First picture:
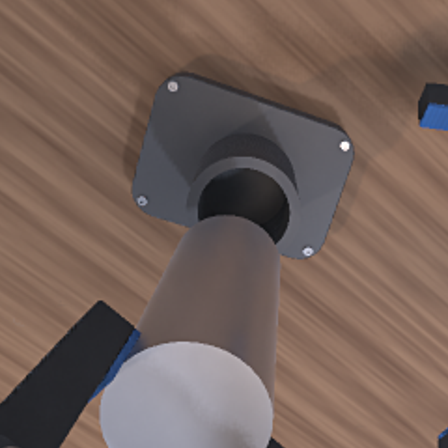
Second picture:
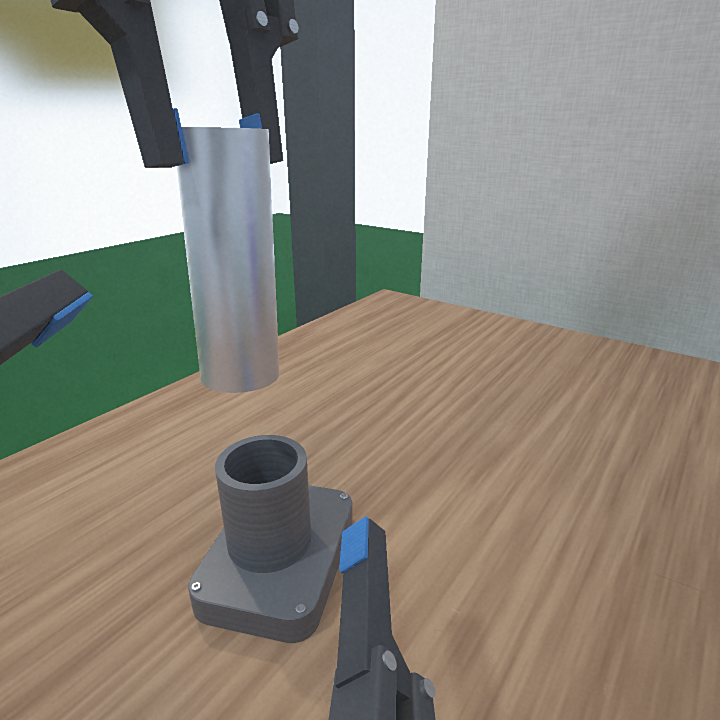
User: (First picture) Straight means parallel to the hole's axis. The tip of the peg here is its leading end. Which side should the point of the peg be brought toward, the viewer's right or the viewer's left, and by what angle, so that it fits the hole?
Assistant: The viewer's left, 2°

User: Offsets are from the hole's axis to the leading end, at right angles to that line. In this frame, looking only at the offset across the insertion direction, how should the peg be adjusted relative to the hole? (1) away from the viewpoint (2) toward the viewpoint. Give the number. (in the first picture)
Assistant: 2

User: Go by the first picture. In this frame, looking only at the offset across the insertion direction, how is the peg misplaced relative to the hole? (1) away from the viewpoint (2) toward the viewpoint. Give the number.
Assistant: 1

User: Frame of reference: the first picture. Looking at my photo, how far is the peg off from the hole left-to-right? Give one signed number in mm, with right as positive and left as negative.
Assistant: -3 mm

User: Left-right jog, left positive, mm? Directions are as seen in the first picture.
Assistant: -3 mm

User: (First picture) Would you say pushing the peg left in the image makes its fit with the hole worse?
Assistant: Yes
